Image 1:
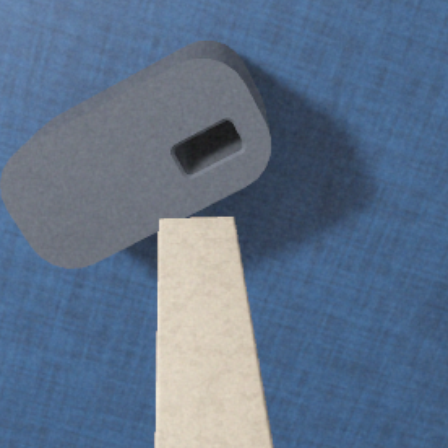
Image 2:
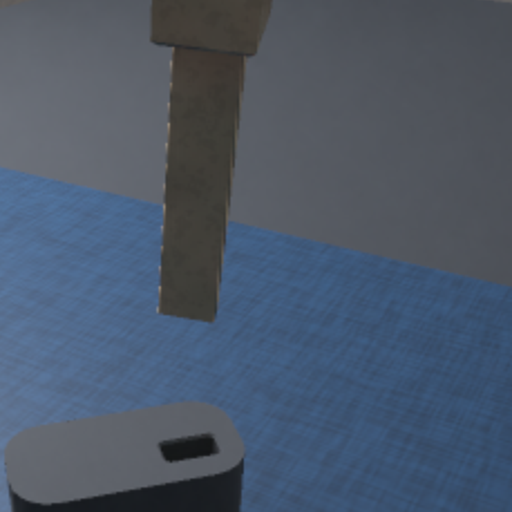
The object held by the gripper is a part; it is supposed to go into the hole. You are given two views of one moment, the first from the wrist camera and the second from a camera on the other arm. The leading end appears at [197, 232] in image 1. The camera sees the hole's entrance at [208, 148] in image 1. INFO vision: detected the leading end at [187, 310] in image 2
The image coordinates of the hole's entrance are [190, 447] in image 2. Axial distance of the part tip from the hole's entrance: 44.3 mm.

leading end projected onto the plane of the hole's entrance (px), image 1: [205, 165]
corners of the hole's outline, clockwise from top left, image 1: [171, 149], [230, 119], [245, 148], [187, 178]
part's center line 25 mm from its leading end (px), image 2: [195, 220]
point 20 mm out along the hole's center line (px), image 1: [205, 173]
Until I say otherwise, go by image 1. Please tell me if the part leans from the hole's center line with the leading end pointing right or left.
left
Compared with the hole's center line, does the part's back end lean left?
no
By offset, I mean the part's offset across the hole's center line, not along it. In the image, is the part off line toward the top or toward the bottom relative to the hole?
Toward the bottom
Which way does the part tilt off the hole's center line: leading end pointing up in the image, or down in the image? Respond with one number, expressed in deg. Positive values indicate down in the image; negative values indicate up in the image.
-8
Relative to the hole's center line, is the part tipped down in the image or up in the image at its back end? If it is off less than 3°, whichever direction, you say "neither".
down
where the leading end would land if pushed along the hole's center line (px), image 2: [184, 456]
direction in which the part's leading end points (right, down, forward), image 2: [-0.02, 0.71, 0.71]
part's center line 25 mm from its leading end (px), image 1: [203, 312]
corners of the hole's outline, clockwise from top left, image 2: [159, 443], [213, 434], [222, 451], [166, 461]
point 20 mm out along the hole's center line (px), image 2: [191, 386]
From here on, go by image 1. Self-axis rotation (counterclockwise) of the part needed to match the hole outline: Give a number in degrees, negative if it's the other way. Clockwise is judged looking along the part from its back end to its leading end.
28
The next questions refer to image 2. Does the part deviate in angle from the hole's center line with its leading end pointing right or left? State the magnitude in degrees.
3° left
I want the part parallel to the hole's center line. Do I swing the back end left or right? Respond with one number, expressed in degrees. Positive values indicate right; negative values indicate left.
-3
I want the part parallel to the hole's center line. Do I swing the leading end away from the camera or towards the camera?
towards
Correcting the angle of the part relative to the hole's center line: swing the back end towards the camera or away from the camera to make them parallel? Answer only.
away
